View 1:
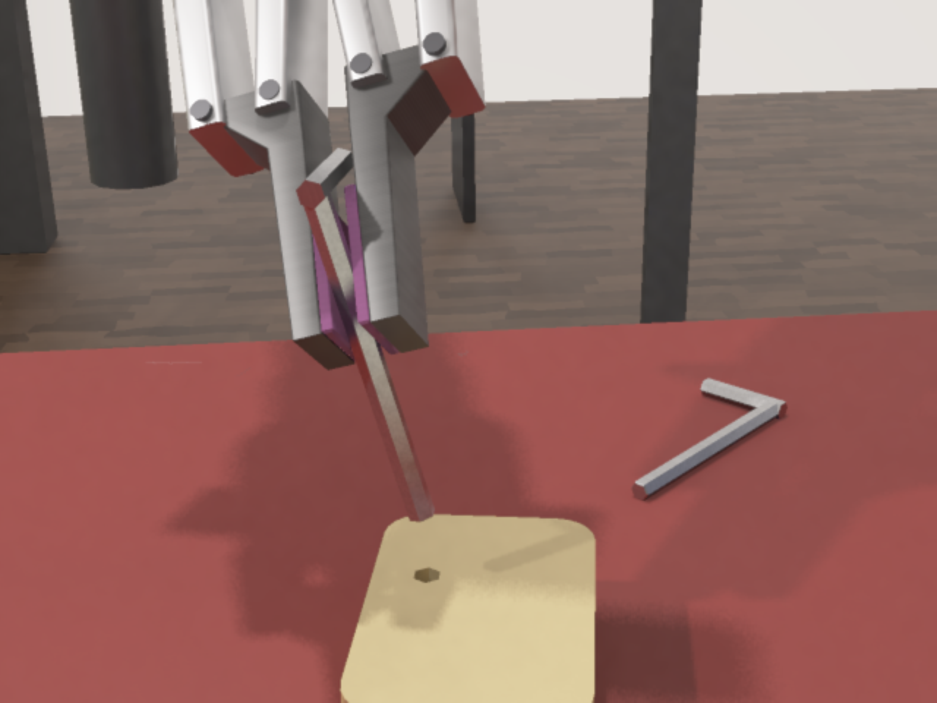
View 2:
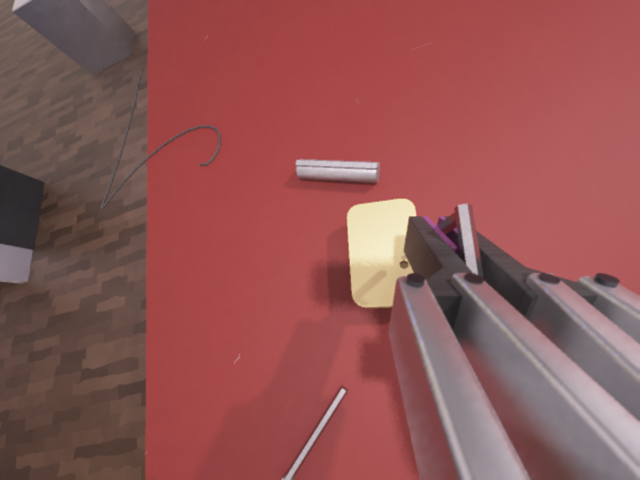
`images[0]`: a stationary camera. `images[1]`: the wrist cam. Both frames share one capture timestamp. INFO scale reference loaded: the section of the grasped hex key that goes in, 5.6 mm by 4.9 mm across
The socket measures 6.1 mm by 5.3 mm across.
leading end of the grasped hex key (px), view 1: (422, 516)
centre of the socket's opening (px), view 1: (426, 575)
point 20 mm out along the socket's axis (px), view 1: (424, 489)
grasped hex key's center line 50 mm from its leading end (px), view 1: (345, 286)
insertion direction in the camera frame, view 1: [0.01, 0.93, 0.38]
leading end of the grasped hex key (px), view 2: (404, 255)
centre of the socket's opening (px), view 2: (404, 264)
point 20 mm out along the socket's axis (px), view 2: (404, 258)
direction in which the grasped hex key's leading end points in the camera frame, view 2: [0.00, 0.26, 0.97]
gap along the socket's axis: 15.1 mm
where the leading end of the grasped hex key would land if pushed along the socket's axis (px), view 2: (403, 260)
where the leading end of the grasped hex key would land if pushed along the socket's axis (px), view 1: (424, 581)
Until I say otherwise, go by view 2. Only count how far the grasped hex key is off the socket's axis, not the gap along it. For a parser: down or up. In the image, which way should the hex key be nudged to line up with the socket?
down
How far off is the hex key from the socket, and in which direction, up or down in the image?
2.6 mm up
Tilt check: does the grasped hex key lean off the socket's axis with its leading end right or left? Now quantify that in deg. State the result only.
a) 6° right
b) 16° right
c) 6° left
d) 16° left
d
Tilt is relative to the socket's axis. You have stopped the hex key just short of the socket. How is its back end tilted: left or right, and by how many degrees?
Right, 16°
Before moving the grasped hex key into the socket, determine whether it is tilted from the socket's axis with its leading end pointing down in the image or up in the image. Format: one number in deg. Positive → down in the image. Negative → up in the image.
-1
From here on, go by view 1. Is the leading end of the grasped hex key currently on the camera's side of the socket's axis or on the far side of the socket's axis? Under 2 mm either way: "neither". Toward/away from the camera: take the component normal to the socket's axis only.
camera's side
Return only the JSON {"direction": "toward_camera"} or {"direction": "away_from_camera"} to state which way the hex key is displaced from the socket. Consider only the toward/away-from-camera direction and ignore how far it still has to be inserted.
{"direction": "toward_camera"}
